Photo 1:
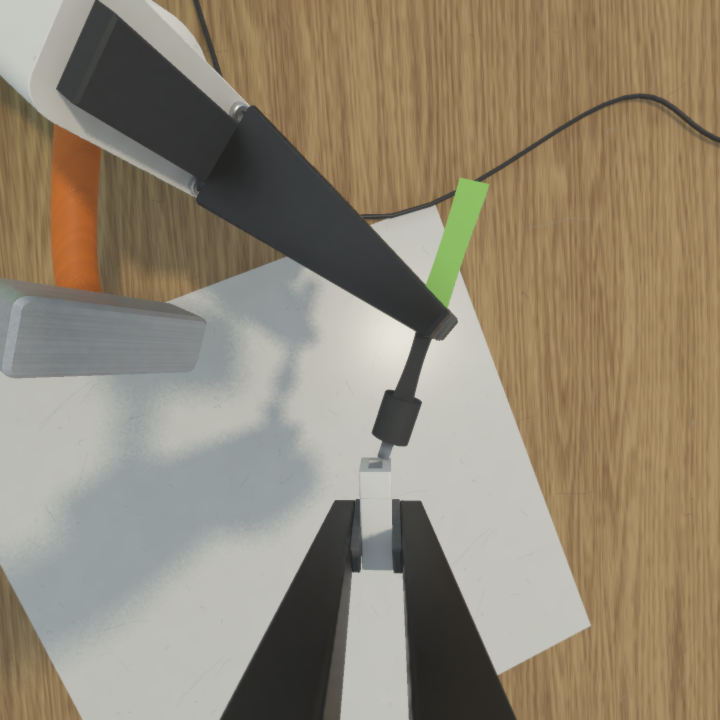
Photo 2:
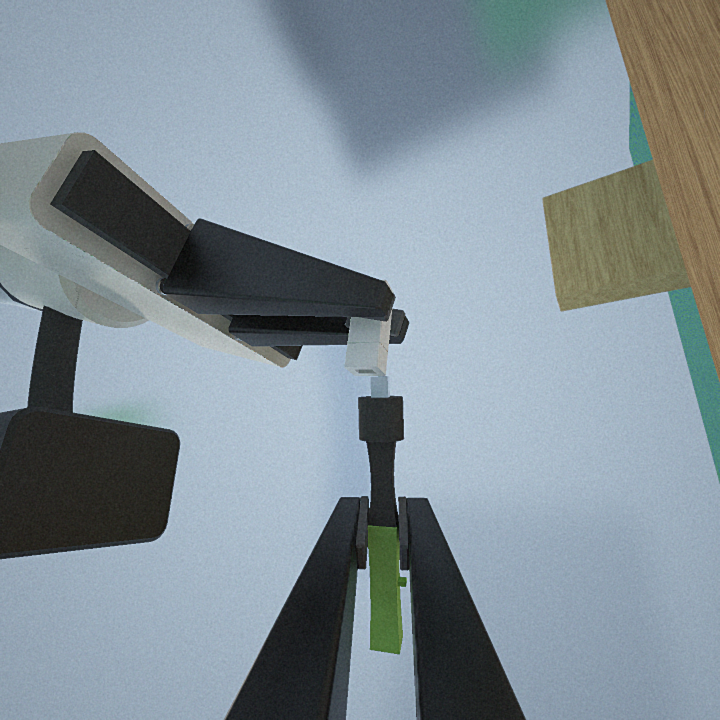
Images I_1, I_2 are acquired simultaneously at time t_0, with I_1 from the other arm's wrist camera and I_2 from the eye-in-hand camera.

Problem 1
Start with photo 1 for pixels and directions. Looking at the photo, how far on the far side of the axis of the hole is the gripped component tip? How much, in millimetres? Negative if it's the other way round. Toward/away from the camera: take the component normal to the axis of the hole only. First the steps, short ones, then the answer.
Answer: Photo 1: tip at (383, 456), hole at (375, 464)
Photo 2: tip at (379, 376), hole at (365, 371)
Let g be the gap along the axis, d the offset away from photo 1's camera, and s the offset to the right in photo 1
s ≈ 2.1 mm
In photo 1 it looks 1.8 mm out along the axis: 0.93 g + 0.38 d = 1.8
In photo 2 it looks 3.8 mm across the axis (right is positive): 0.91 d + 0.42 s = 3.8
Solving: g = 0.6 mm, d = 3.2 mm
Final answer: +3.2
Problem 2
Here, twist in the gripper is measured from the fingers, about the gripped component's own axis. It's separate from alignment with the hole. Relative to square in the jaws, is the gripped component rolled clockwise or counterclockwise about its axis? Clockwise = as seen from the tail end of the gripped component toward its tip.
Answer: counterclockwise
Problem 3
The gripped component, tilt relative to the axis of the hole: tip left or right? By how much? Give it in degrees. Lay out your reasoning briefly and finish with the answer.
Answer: Tip at (383, 456)
50 mm back along its center line: (450, 256)
If it were straight, that would be at (378, 246)
The difference has a component of 71.8 px right
At about 4.38 px/mm, that's 71.8 / 4.38 = 16.4 mm
Its tail end leans asin(16.4 / 50) = 19° that way, so its tip points left
Final answer: left, 19 degrees
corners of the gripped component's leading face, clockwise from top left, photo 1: (380, 451), (390, 455), (387, 461), (376, 457)
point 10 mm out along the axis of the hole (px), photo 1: (374, 423)
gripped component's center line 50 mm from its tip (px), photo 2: (385, 578)
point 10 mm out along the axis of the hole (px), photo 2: (360, 410)
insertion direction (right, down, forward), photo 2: [0.12, -0.94, 0.32]
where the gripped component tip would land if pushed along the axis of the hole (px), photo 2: (380, 373)
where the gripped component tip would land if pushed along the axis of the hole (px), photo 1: (383, 459)
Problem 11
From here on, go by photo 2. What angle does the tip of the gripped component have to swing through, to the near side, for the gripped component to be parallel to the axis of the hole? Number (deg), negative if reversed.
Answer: -18
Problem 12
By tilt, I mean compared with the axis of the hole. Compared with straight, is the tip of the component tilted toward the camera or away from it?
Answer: The tip is tilted 18° toward the camera.
